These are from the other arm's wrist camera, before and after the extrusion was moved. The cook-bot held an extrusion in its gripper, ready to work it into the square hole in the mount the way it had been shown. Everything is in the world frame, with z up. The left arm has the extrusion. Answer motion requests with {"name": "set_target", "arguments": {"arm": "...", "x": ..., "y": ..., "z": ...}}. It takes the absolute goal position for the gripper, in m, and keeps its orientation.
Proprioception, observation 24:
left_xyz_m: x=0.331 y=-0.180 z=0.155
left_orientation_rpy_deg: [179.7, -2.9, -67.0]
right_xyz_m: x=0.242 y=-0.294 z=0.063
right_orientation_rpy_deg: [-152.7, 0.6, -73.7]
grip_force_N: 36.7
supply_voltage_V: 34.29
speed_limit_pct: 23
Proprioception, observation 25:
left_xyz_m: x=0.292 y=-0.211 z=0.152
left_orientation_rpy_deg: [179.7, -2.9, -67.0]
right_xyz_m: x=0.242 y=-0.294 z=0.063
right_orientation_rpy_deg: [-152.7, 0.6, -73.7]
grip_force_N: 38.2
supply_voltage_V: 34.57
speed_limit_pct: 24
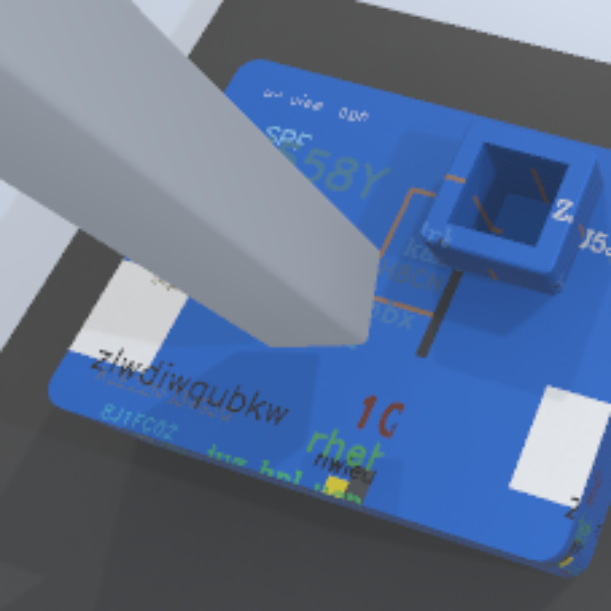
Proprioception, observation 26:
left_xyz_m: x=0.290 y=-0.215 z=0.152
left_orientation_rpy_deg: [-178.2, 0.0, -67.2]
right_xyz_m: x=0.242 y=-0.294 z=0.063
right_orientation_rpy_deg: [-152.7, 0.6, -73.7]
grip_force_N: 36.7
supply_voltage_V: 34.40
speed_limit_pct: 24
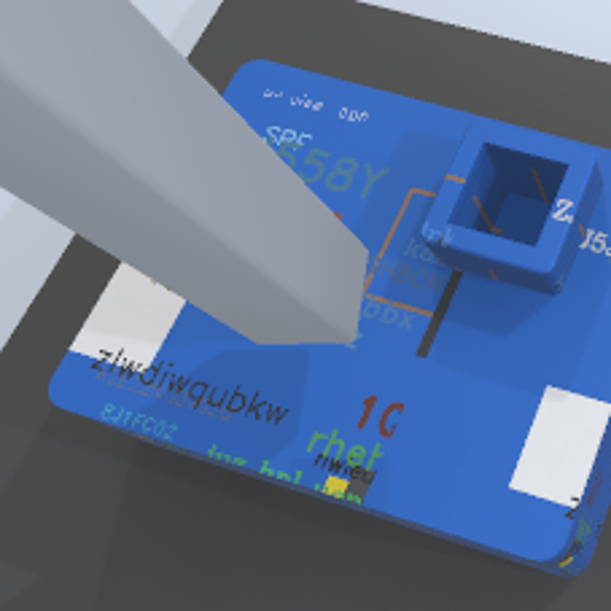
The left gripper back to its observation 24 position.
{"name": "set_target", "arguments": {"arm": "left", "x": 0.331, "y": -0.180, "z": 0.155}}
